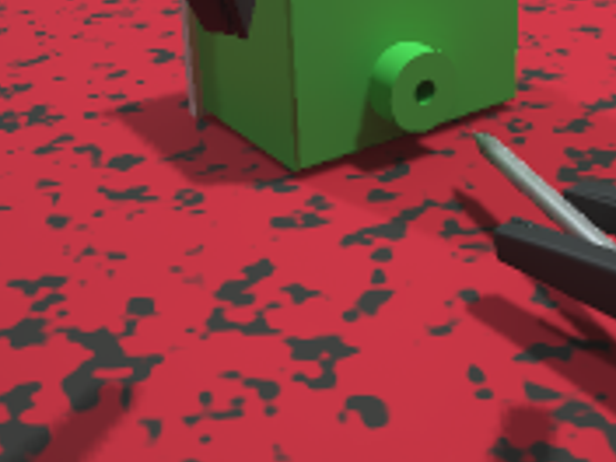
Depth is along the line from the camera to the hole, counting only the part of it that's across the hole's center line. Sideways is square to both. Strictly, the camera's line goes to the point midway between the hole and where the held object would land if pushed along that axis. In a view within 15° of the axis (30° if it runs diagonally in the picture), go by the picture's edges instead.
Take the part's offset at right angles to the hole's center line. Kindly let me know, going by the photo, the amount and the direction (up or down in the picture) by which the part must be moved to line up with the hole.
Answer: Up, 3.7 mm
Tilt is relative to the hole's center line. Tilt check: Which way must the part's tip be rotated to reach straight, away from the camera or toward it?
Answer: The tip must be rotated 13.2° toward the camera.
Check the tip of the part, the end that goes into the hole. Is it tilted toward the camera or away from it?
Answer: Away from it
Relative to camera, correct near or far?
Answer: Near
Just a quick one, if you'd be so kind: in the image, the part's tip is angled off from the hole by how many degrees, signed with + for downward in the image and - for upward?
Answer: -9.3°
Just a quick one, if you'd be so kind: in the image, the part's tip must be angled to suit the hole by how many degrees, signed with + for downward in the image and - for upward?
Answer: +9.3°
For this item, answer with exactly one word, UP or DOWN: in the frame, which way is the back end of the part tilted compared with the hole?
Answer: DOWN
